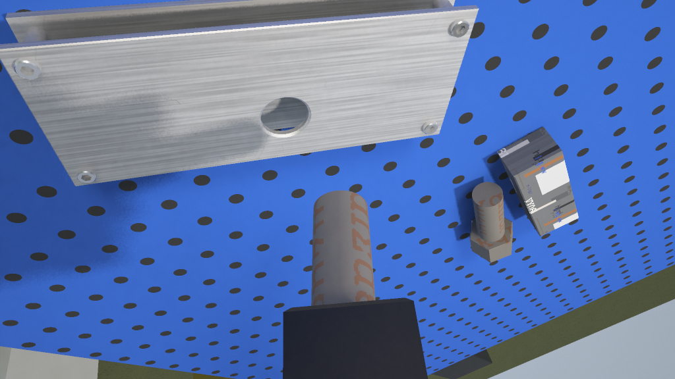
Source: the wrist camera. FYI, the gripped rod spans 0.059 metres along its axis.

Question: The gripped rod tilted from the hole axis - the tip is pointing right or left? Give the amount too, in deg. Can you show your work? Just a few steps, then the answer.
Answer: Tip at (340, 208)
20 mm back along its center line: (342, 268)
If it were straight, that would be at (360, 269)
The difference has a component of 17.0 px left
At about 3.91 px/mm, that's 17.0 / 3.91 = 4.3 mm
Its rear end leans asin(4.3 / 20) = 12° that way, so its tip points right
Answer: 12° right

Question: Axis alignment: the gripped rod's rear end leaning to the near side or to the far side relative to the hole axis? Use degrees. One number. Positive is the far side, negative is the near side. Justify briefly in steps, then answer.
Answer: If it were straight, the gripped rod would be seen about 55° from end-on
It's seen about 49° from end-on
Its rear end leans 55 - 49 = 6° to the near side, so its tip points to the far side
Answer: -6

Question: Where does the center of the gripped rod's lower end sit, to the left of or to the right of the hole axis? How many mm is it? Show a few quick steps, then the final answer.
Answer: Tip at (340, 208), hole at (285, 118)
Gap along the axis ≈ 41.7 mm
Pushed straight in, it lands at (309, 112)
Its miss has a component of 24.3 px right
Scale that way ≈ 2.96 px/mm
Offset = 24.3 / 2.96 = 8.2 mm
Answer: 8.2 mm right
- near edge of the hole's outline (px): (279, 100)
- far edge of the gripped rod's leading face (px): (344, 225)
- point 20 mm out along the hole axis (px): (297, 160)
